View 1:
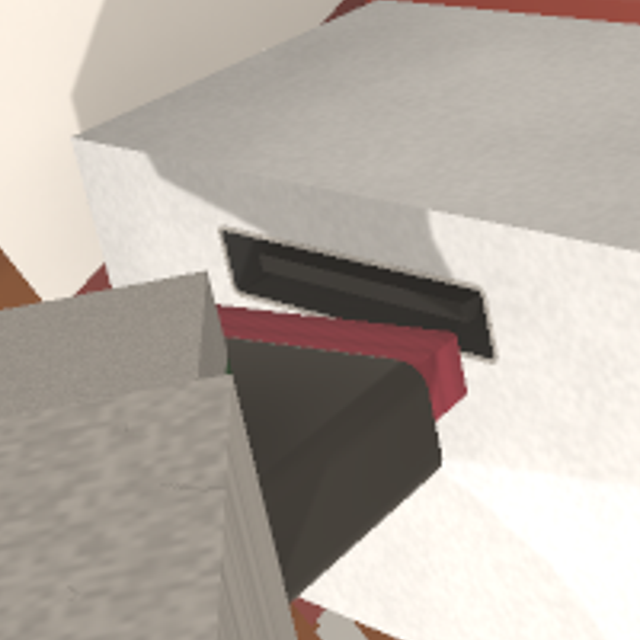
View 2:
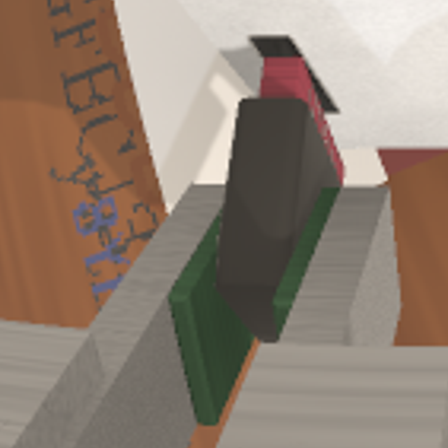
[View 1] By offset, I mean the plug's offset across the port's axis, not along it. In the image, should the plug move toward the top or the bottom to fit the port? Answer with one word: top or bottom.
top

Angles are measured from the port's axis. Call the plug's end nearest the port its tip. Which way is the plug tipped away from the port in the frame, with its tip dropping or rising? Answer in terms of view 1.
rising

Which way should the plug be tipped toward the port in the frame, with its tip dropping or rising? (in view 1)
dropping

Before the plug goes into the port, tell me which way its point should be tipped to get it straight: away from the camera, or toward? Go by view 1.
Toward

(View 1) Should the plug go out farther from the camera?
No

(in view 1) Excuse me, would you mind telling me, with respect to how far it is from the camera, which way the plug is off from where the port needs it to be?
Too far from the camera

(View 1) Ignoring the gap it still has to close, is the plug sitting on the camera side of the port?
No
